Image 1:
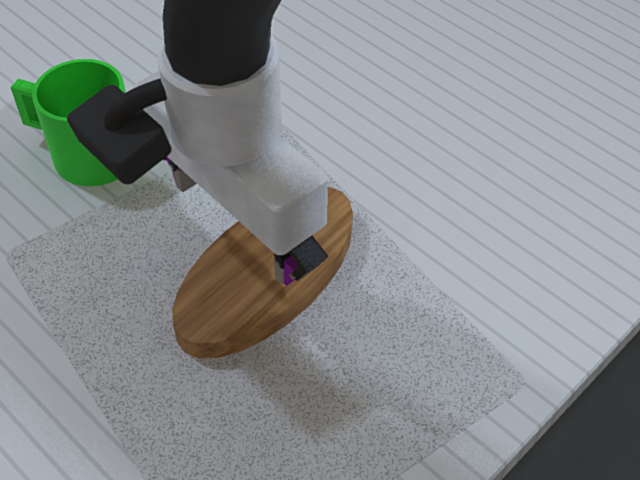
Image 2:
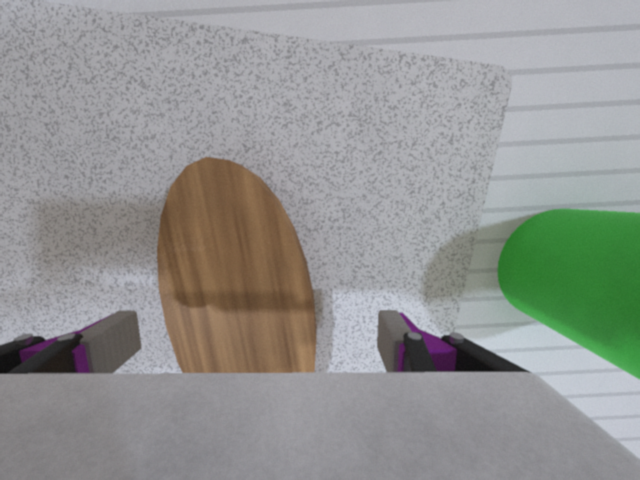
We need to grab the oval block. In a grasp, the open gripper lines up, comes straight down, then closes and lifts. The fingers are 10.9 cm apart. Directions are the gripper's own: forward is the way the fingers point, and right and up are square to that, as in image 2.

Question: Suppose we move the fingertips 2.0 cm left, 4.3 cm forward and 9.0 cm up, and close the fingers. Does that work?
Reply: No.

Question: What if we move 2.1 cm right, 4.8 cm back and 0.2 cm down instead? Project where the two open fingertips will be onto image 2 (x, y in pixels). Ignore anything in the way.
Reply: [96, 427] and [492, 425]

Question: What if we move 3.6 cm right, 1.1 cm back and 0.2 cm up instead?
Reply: [209, 340] and [470, 339]
